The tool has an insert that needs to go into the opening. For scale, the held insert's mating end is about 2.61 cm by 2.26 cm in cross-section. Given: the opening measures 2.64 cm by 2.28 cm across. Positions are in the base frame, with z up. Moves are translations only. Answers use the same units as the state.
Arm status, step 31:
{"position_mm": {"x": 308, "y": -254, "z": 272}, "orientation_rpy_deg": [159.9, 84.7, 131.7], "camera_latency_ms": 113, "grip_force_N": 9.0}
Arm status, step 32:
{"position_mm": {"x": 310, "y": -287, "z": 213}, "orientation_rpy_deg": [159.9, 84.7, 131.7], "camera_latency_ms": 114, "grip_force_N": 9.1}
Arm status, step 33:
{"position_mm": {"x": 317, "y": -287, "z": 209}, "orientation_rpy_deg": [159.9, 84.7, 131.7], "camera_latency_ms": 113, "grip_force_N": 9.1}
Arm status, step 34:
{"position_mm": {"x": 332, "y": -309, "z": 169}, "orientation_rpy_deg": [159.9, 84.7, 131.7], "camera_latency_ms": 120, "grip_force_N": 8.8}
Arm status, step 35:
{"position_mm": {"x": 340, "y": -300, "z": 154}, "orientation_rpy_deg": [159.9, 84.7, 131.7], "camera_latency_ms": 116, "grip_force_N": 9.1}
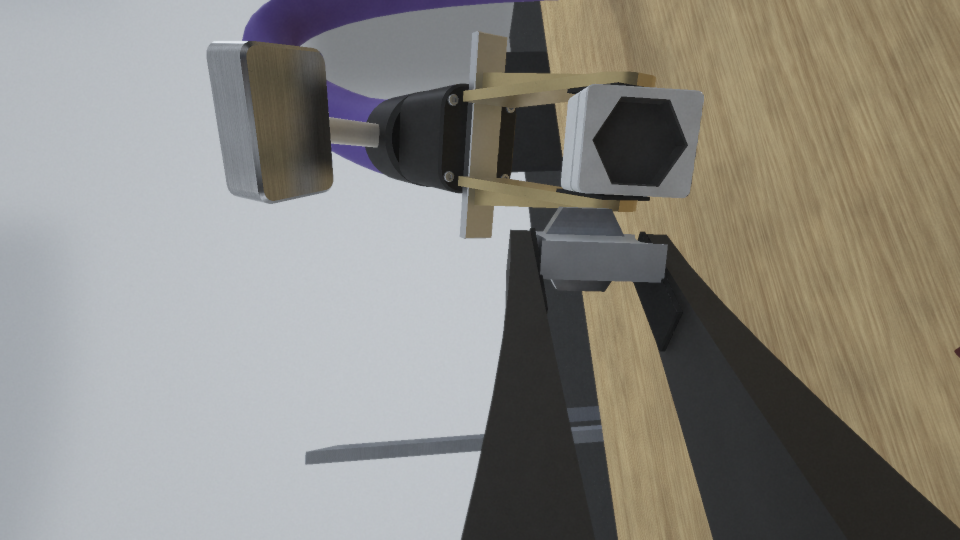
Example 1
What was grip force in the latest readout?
9.1 N

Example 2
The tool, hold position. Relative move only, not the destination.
{"x": 0, "y": 0, "z": 0}
